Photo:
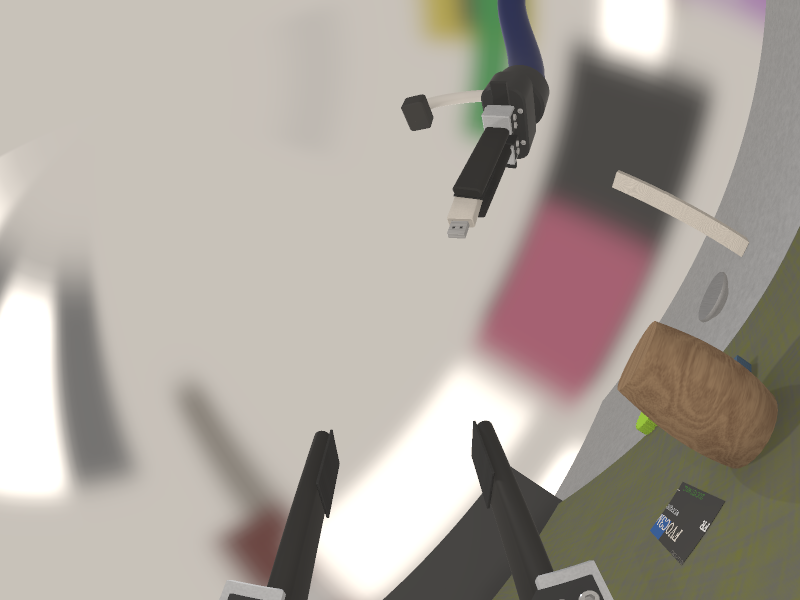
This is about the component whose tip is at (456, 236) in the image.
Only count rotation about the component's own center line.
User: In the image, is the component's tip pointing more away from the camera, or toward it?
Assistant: Toward
